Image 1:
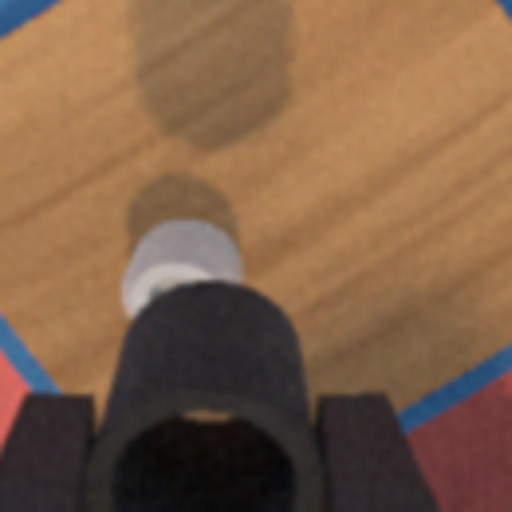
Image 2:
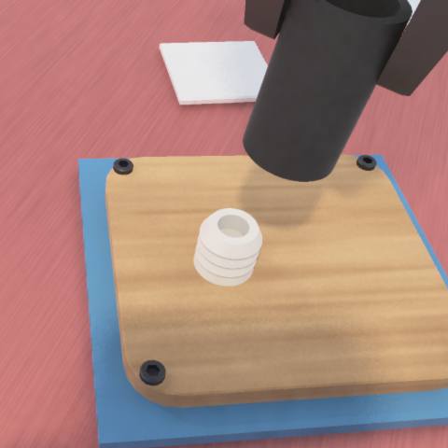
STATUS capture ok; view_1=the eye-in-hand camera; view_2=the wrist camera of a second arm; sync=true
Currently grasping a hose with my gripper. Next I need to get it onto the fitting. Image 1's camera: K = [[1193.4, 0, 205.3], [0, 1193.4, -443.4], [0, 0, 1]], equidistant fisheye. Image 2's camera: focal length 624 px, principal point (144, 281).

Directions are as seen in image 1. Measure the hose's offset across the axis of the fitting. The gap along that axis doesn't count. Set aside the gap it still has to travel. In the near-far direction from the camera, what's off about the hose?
It's too near the camera.
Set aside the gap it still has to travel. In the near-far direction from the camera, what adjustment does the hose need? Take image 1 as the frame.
Move it farther from the camera.
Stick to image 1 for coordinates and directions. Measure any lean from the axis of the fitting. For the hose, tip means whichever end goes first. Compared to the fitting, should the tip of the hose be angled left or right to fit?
Right.
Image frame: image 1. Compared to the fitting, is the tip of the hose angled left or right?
Left.
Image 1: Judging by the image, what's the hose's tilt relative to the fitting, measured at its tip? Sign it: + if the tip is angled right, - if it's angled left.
-2.9°
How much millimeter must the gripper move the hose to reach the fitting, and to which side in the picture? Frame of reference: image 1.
5.7 mm to the left
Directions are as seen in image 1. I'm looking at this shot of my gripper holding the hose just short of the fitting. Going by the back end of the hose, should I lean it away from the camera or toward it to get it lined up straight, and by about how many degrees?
Away from the camera, 4.7°
